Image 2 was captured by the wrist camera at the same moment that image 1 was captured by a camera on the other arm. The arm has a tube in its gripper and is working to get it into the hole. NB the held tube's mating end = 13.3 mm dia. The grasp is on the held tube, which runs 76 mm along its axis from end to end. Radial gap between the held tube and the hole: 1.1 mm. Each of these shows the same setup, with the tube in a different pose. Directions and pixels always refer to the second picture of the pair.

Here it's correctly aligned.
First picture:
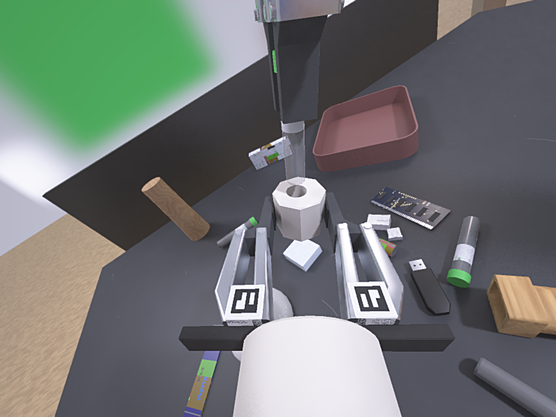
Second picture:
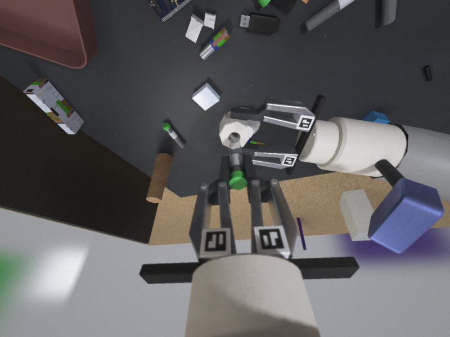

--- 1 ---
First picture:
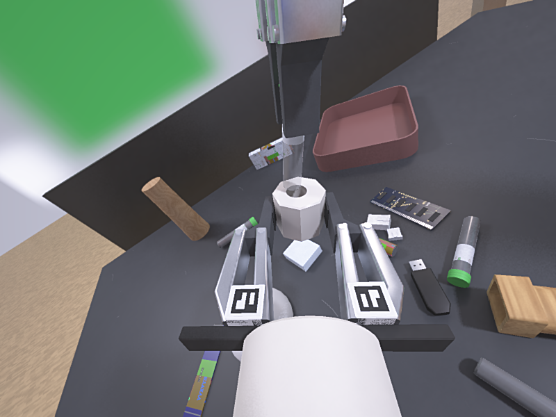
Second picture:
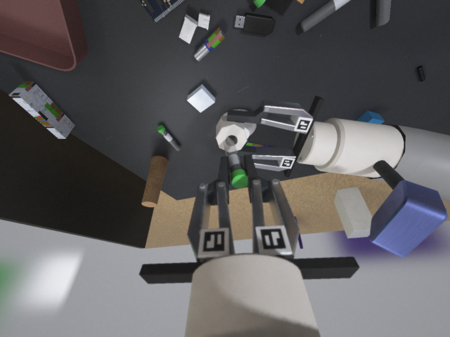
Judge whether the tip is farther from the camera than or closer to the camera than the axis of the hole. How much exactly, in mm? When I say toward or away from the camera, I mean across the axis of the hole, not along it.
2.2 mm farther
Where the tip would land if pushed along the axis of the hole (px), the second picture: [228, 142]
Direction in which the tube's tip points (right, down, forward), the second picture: [-0.12, -0.56, 0.82]

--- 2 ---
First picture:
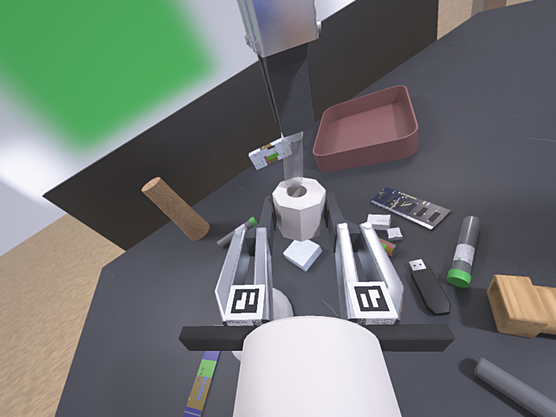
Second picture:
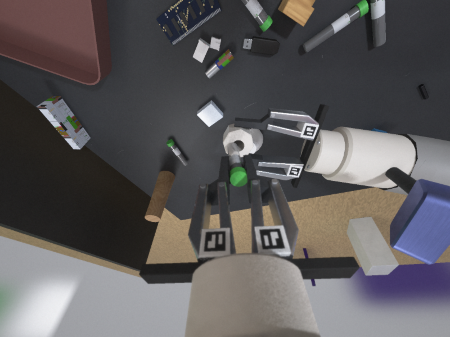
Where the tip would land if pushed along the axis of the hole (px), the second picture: [232, 146]
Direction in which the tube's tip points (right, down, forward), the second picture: [-0.04, -0.48, 0.88]
